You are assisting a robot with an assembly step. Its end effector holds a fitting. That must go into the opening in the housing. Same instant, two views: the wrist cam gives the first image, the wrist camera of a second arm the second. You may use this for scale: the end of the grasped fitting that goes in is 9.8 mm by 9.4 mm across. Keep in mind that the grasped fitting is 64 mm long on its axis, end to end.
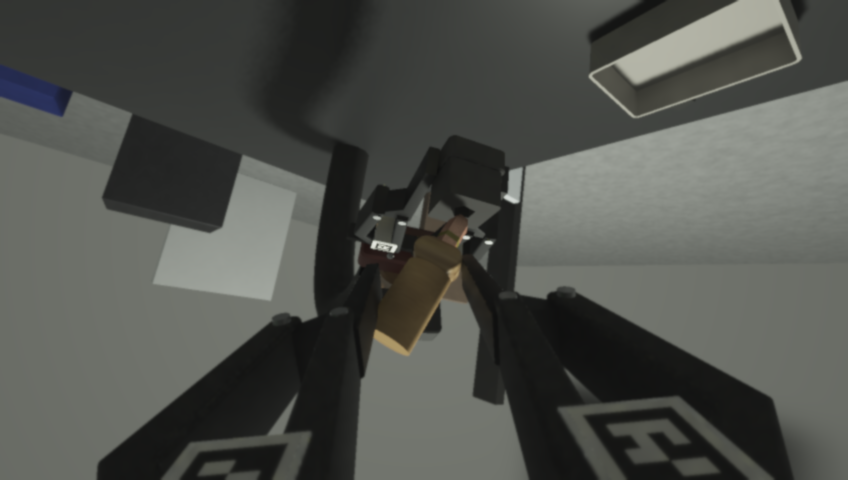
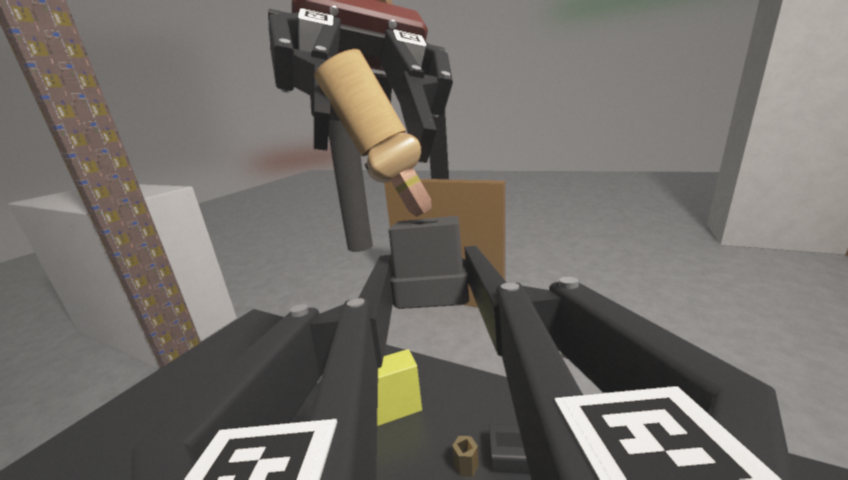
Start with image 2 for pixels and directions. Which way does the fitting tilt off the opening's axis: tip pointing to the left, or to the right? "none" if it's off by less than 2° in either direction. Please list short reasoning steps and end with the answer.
Tip at (424, 212)
50 mm back along its center line: (357, 97)
If it were straight, that would be at (410, 76)
The difference has a component of 56.0 px to the left
At about 2.69 px/mm, that's 56.0 / 2.69 = 20.8 mm
Its rear end leans asin(20.8 / 50) = 25° that way, so its tip points to the right
Answer: Right
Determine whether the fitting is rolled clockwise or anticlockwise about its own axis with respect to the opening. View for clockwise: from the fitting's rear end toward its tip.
Anticlockwise
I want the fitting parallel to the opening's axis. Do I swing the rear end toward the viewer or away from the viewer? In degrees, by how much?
Toward, 3°
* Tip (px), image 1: (461, 219)
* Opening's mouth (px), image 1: (462, 212)
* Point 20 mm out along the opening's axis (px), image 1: (459, 252)
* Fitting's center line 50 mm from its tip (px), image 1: (405, 310)
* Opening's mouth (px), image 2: (425, 222)
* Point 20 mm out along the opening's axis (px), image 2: (420, 170)
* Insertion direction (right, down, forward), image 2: [0.10, 0.98, 0.17]
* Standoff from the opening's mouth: 3.9 mm
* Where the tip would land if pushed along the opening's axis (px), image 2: (425, 222)
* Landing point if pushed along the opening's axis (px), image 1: (462, 212)
